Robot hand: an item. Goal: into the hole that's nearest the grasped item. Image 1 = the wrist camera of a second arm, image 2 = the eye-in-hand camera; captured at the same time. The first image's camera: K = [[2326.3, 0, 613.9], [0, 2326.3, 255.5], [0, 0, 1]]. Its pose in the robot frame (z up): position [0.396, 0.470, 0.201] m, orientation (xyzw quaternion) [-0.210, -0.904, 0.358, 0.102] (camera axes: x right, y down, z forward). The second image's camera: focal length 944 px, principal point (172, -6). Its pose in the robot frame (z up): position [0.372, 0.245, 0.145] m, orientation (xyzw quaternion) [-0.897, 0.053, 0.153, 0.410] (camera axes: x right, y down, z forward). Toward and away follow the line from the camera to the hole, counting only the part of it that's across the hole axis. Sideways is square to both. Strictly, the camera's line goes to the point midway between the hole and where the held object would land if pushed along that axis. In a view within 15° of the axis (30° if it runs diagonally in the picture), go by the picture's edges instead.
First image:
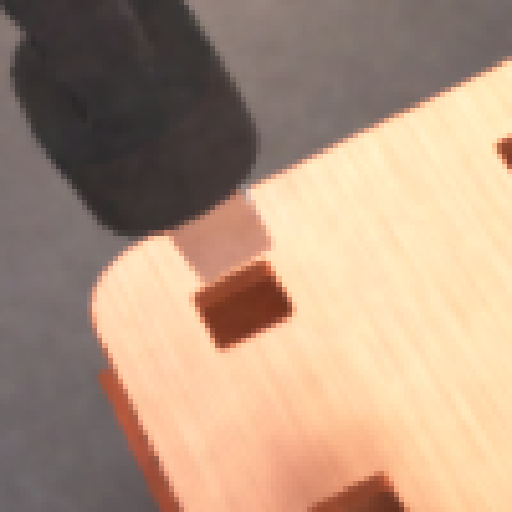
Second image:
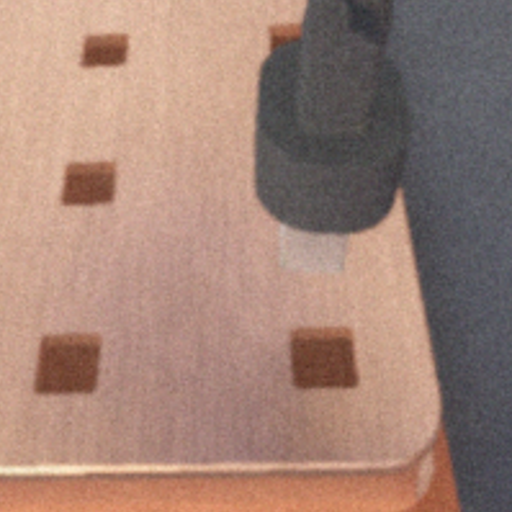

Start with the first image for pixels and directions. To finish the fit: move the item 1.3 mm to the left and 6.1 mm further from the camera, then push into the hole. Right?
Not yet. Tilt the item's back end 6° to the right and 3° further from the camera, pivoting on its leading end. Roll it 2° anticlockwise, as seen from its back end. Then make that move, and push it straight in.
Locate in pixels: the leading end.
(227, 238)
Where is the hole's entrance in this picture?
(243, 304)
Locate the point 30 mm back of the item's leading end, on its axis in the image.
(98, 50)
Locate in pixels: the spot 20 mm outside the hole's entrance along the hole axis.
(184, 181)
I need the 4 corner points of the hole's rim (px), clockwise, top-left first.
(188, 295), (266, 256), (298, 313), (218, 353)
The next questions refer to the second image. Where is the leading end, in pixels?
(310, 248)
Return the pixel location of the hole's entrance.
(323, 356)
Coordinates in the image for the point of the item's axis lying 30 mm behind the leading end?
(335, 82)
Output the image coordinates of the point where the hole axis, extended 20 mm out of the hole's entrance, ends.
(323, 275)
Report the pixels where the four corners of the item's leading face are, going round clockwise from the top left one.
(279, 222), (338, 225), (342, 276), (280, 272)
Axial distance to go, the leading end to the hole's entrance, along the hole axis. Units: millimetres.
16.7 mm
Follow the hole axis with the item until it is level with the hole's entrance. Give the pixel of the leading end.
(311, 316)
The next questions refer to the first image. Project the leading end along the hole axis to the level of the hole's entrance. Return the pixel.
(274, 339)
